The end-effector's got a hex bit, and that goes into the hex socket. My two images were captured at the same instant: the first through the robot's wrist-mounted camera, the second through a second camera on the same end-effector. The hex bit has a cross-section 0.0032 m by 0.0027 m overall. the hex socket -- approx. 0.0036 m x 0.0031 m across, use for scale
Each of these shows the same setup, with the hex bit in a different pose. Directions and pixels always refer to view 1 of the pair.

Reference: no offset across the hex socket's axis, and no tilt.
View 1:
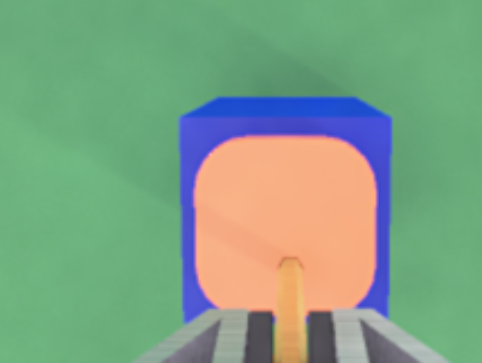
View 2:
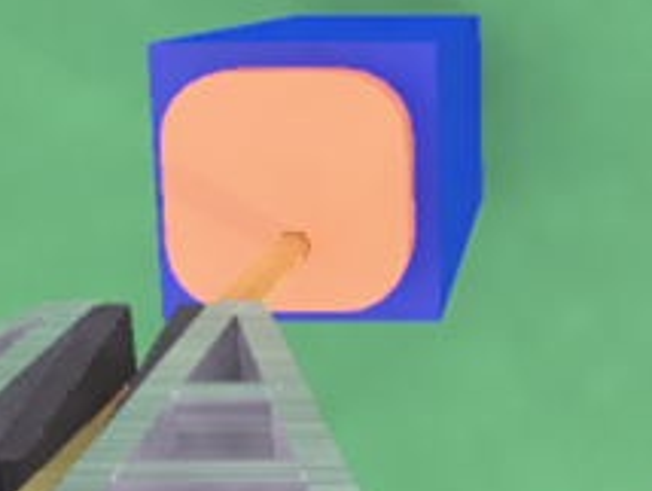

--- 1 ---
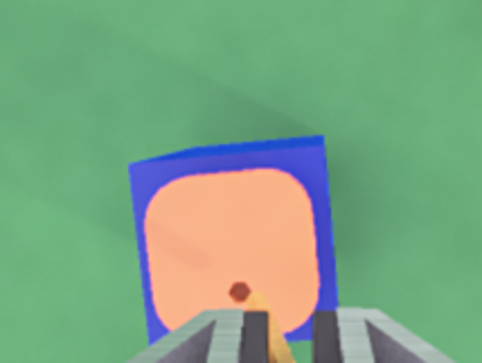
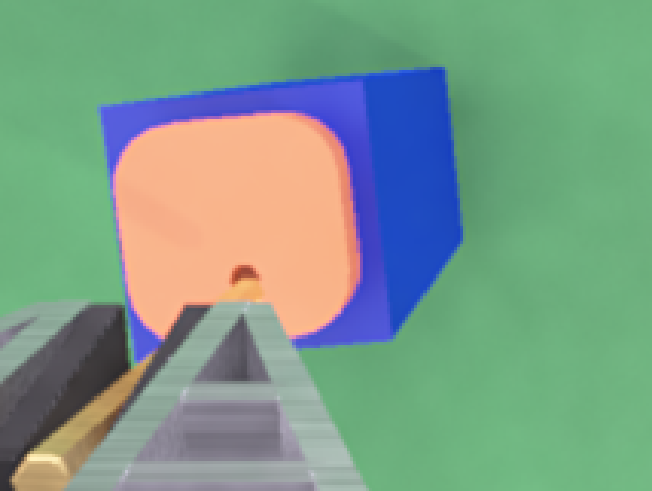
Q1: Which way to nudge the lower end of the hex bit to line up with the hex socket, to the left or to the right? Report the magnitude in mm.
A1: Left, 3 mm

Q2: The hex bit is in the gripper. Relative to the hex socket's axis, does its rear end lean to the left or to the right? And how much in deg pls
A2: Right, 5.6°

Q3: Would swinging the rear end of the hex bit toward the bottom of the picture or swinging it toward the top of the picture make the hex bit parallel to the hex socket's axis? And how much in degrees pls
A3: Down, 2.4°

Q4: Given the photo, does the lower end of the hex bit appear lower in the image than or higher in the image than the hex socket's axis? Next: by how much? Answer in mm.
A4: 0 mm
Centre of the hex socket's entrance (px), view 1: (240, 292)

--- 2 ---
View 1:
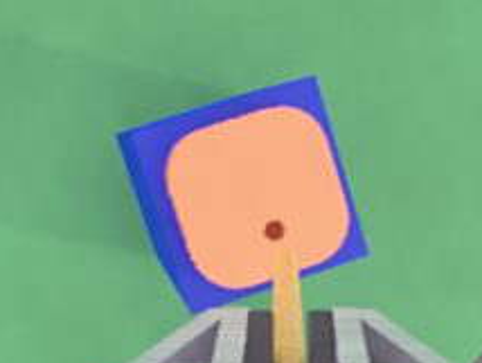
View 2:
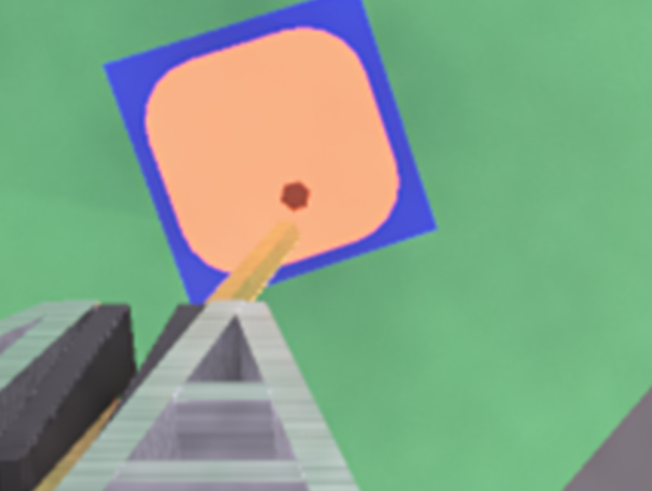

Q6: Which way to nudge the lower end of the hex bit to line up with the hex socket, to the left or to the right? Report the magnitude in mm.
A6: Right, 1 mm

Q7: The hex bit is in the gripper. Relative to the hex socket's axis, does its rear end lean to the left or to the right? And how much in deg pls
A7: Left, 9.1°

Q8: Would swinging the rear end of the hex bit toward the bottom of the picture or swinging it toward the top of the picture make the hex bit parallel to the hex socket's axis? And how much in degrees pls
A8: Up, 4.8°

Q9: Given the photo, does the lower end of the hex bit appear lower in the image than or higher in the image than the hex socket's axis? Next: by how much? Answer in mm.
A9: Lower, 3 mm
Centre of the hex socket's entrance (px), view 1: (274, 230)

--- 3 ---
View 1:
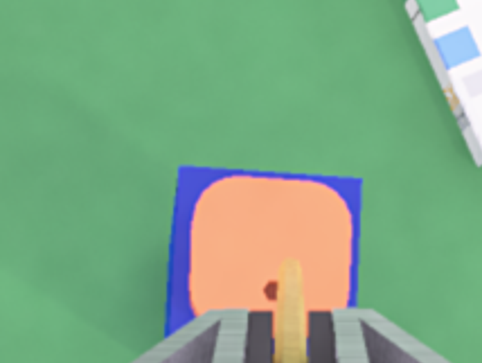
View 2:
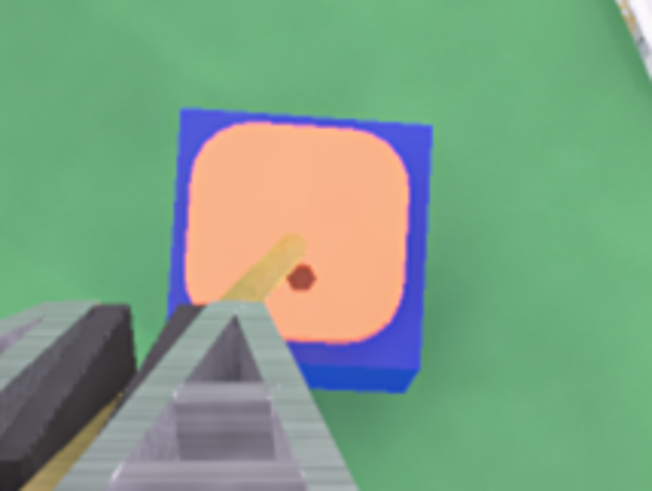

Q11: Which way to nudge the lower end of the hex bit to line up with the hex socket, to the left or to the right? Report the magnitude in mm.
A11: 0 mm

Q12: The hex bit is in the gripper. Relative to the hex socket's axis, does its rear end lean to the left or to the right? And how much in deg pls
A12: Left, 6.4°

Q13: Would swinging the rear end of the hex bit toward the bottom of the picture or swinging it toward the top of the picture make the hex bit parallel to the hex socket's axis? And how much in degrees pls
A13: Up, 16.7°

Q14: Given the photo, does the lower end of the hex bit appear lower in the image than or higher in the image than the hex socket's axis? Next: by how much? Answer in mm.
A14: Higher, 1 mm
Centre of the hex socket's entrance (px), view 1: (274, 291)

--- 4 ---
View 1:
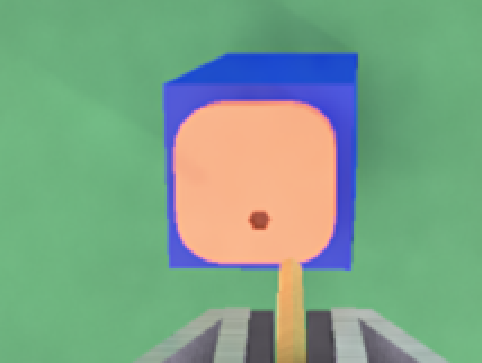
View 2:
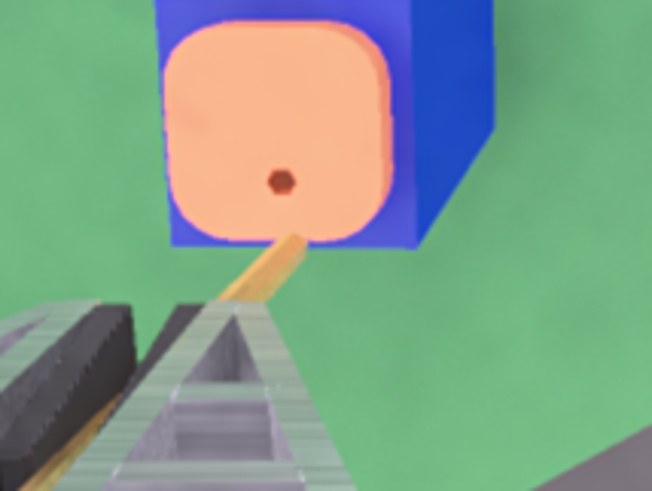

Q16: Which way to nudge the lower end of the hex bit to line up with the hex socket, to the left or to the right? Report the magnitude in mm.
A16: Left, 6 mm

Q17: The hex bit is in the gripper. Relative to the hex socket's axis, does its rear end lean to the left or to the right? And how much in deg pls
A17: Right, 3.5°

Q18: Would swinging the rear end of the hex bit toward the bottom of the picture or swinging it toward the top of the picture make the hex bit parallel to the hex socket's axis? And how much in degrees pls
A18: Down, 3.3°

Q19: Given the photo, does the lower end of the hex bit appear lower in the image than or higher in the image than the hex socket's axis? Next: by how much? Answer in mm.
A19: Lower, 2 mm
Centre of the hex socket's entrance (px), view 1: (259, 220)
